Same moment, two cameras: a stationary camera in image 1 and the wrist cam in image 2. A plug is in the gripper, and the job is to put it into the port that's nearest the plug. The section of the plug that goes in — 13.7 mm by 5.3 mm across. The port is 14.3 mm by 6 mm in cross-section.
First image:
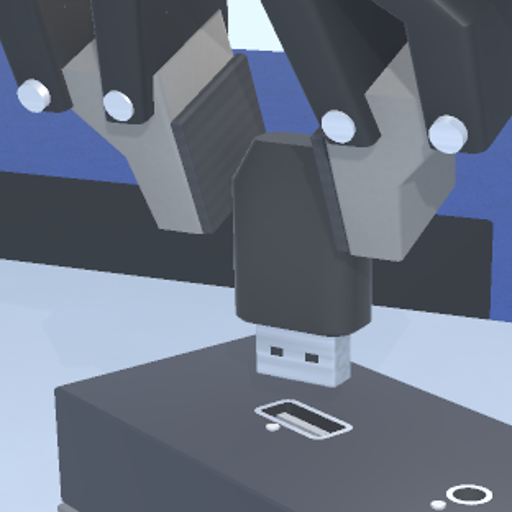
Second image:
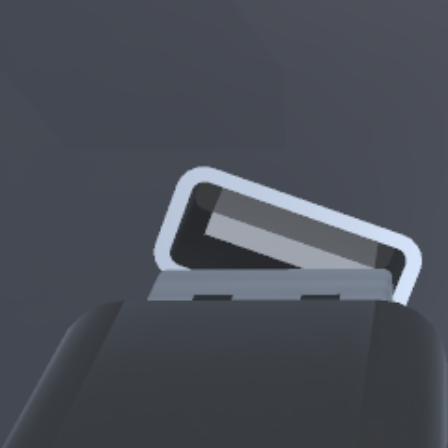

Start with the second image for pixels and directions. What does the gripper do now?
Twist the plug 21° clockwise, as seen from its rear end. Then push it straight in.

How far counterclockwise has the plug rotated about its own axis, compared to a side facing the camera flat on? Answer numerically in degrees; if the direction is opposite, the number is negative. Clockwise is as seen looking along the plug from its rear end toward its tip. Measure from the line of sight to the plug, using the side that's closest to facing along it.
16
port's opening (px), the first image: (302, 418)
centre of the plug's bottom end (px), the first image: (303, 375)
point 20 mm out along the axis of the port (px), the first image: (301, 293)
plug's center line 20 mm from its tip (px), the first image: (302, 247)
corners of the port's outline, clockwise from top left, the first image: (258, 410), (288, 401), (348, 427), (317, 437)
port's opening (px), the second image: (288, 256)
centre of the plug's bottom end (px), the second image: (276, 309)
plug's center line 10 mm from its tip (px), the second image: (252, 399)
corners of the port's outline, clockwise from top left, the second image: (196, 177), (410, 252), (377, 333), (166, 260)
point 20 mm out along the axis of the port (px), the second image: (240, 429)
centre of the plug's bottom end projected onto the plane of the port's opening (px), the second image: (291, 257)
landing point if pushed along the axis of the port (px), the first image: (303, 419)
